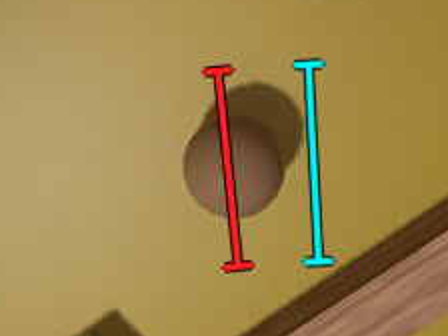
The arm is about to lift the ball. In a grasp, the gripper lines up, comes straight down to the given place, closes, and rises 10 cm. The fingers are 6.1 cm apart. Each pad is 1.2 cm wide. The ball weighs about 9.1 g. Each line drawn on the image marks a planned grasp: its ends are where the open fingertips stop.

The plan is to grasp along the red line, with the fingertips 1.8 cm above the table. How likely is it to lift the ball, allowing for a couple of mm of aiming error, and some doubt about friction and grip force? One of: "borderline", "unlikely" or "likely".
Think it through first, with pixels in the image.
Open fingertips: [218, 71] and [238, 266]
Way in: clear.
The fingers overlap it by 1.3 cm from their tips.
Width at the pads: 2.9 cm
Once gripped, the pads press on it about 10° from head-on.
Weight: about 9.1 g
Center of mass: [234, 167], 0.2 cm horizontally from the middle of where it's gripped
The pads can hold that.
Answer: likely
